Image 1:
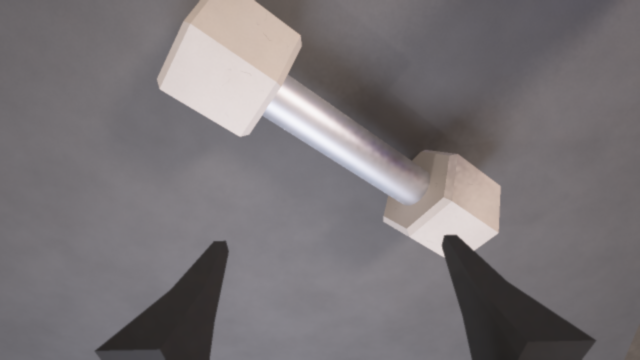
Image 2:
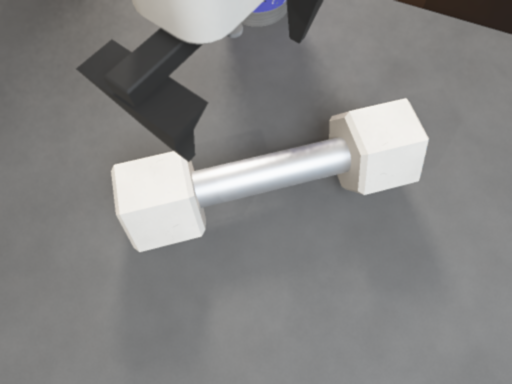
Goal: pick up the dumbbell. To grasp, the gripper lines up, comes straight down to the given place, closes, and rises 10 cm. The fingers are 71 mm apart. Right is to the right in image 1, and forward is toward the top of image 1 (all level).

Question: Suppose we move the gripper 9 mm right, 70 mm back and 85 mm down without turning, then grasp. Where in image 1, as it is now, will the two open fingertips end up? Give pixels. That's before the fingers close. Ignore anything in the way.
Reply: [287, 227] and [396, 224]

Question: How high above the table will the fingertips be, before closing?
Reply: 26 mm

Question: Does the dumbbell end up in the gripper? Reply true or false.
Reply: false
